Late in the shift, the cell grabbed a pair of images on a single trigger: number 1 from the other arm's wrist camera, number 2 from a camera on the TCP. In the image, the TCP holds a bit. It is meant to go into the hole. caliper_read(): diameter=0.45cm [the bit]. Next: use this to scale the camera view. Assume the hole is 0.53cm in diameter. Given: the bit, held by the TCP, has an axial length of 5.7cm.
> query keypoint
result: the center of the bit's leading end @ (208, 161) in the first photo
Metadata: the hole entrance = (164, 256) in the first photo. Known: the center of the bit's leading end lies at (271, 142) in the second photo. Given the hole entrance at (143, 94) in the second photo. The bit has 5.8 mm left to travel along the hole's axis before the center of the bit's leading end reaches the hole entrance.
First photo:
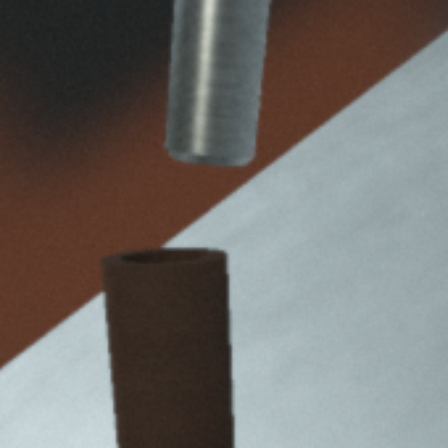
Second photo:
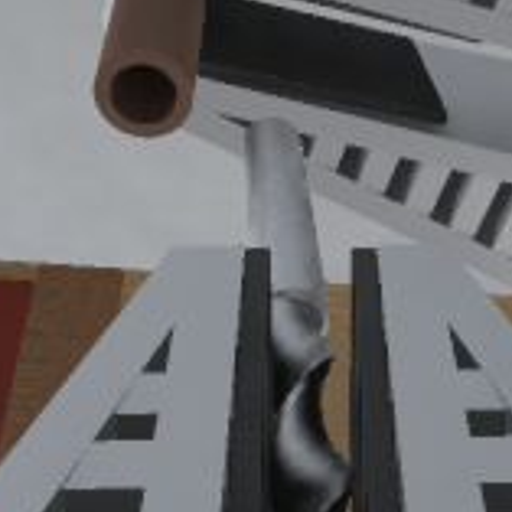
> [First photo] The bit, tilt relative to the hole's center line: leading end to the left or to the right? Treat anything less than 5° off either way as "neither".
left
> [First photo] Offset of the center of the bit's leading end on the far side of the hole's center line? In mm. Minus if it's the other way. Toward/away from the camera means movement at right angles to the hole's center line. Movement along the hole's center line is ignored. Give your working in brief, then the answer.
The first photo: leading end at (208, 161), hole at (164, 256)
The second photo: leading end at (271, 142), hole at (143, 94)
Let g be the gap along the axis, d the offset away from the first photo's camera, and s the offset to the right in the first photo
s ≈ 2.7 mm
In the first photo it looks 4.4 mm out along the axis: 0.99 g + 0.13 d = 4.4
In the second photo it looks 9.9 mm across the axis (right is positive): -0.99 d + 0.1 s = 9.9
Solving: g = 5.7 mm, d = -9.7 mm
Final answer: -9.7
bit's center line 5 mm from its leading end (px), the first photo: (218, 50)
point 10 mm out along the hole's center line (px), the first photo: (153, 74)
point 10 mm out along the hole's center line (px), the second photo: (130, 164)
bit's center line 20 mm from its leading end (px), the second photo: (287, 276)
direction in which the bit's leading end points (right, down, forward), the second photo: [-0.11, -0.56, 0.82]
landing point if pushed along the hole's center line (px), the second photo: (272, 103)
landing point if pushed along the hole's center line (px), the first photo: (213, 280)
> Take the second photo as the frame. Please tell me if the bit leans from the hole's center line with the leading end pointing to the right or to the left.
left
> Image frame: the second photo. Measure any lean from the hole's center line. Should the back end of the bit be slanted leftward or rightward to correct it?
It should be slanted leftward.
